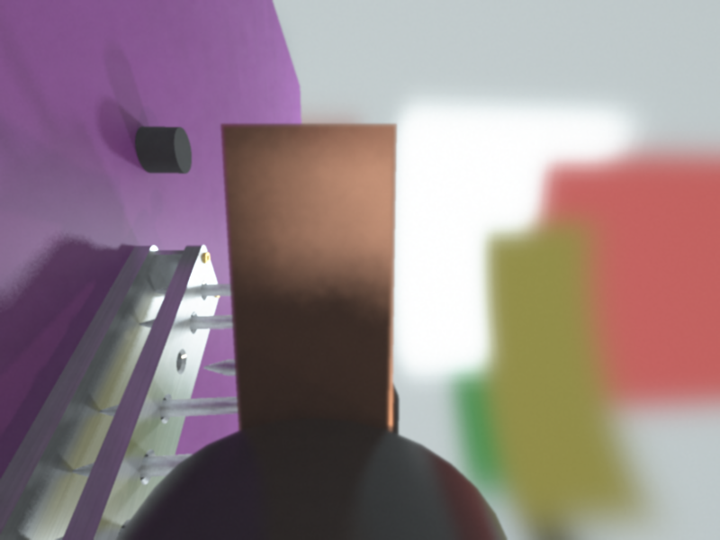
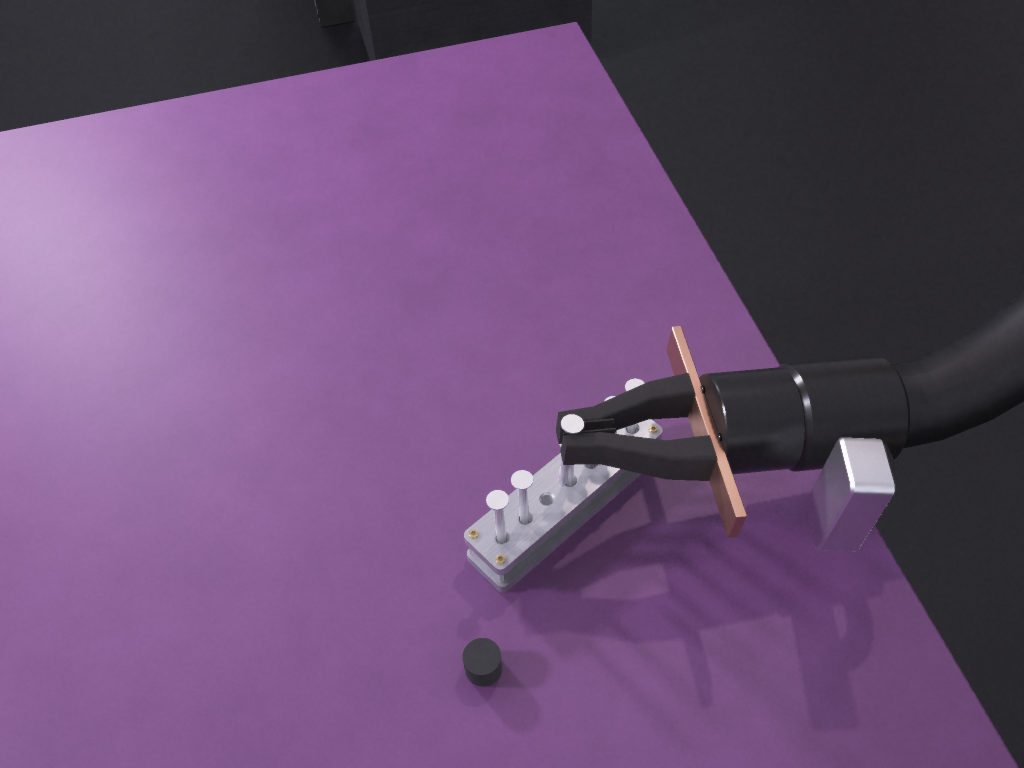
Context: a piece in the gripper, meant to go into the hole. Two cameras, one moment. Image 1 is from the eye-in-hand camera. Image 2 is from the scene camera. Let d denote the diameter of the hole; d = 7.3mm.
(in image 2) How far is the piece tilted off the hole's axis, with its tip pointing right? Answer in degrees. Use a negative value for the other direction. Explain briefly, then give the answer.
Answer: Tip at [561, 487]
50 mm back along its center line: [569, 438]
If it were straight, that would be at [561, 439]
The difference has a component of 8.8 px right
At about 1.79 px/mm, that's 8.8 / 1.79 = 4.9 mm
Its back end leans asin(4.9 / 50) = 6° that way, so its tip points left
Answer: -6
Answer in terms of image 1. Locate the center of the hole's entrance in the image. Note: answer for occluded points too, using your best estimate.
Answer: [181, 361]
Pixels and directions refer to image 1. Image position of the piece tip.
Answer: [204, 367]
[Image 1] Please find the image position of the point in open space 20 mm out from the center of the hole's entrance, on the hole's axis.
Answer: [234, 359]
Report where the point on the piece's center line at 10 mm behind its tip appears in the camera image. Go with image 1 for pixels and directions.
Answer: [231, 367]
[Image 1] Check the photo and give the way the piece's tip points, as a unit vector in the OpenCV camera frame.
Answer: [-1.00, 0.00, 0.01]
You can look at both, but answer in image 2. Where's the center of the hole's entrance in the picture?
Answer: [547, 498]
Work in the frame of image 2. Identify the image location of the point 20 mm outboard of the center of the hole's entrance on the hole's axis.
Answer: [546, 480]
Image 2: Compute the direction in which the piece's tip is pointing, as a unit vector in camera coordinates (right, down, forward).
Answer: [-0.05, 0.63, 0.77]
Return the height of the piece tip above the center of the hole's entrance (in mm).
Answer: 11.5 mm
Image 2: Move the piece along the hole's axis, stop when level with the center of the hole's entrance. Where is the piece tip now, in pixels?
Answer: [561, 498]
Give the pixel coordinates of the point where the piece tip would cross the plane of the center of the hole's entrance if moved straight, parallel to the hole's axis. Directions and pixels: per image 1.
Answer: [172, 368]
